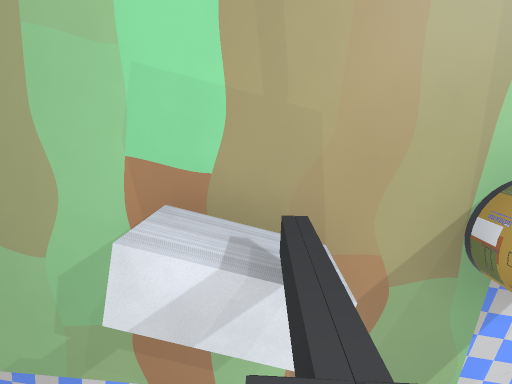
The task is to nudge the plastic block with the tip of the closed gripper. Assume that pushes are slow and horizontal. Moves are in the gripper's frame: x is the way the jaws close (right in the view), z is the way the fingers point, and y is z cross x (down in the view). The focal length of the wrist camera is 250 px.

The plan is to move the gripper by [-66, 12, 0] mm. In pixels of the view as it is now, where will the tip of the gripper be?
[160, 251]

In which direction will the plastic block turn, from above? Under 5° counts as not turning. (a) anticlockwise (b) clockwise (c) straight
a

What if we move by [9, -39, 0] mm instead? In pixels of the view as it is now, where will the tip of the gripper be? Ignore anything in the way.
[319, 153]
